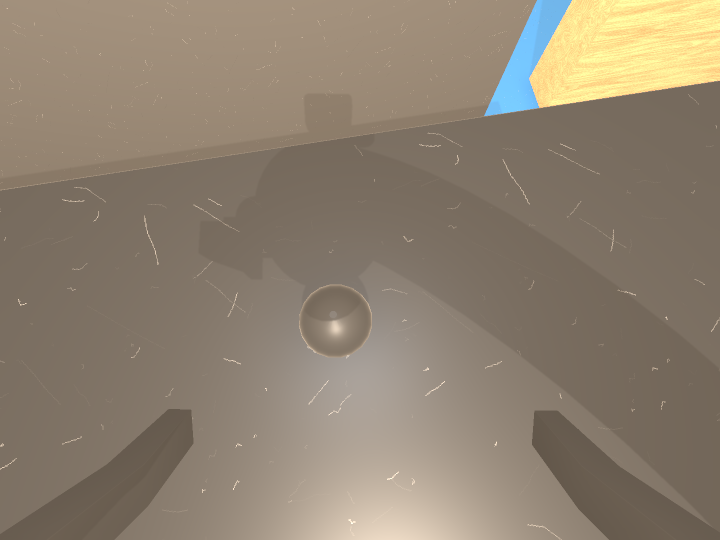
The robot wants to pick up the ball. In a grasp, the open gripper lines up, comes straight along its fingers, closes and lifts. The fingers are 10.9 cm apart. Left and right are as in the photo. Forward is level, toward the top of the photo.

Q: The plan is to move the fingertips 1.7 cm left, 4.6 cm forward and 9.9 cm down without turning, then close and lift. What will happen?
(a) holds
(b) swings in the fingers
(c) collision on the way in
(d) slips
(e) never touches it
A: d
